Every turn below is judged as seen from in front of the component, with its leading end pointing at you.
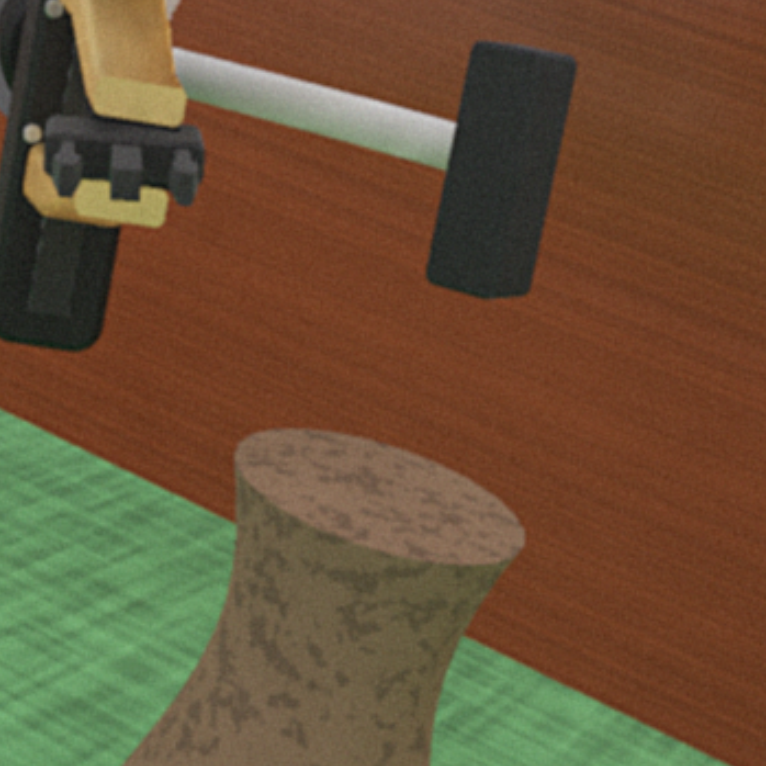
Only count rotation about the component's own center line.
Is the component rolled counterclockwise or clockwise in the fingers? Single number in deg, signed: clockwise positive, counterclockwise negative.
-6
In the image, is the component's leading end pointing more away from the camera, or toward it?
toward
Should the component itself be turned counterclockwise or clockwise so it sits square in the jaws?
clockwise
